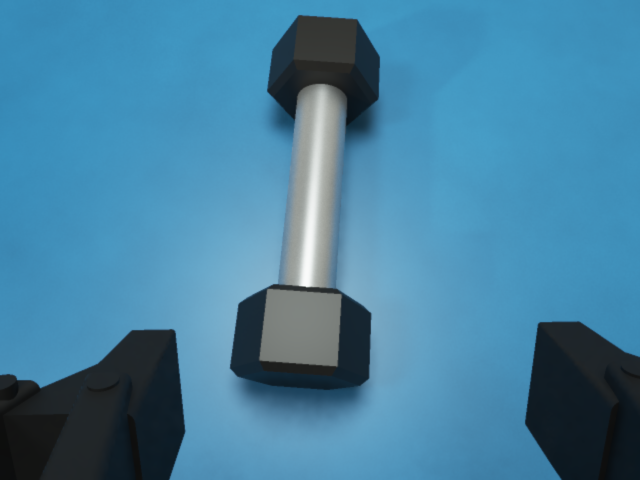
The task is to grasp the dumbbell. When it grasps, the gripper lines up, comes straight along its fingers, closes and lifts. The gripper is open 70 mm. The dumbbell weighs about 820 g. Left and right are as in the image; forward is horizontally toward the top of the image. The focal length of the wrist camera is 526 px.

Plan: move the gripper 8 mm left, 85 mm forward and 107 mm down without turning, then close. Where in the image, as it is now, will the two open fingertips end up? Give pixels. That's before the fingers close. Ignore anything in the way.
(234, 218) and (390, 216)

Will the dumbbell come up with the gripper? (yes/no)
yes

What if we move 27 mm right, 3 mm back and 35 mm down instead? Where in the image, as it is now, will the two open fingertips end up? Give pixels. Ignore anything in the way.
(316, 412) and (583, 405)

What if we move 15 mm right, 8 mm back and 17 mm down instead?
(263, 428) and (574, 420)

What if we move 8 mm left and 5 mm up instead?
(131, 382) and (501, 374)

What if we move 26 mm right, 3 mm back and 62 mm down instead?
(310, 421) and (537, 416)

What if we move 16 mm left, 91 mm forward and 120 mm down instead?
(223, 218) and (370, 216)

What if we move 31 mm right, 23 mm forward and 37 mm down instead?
(330, 317) and (577, 312)
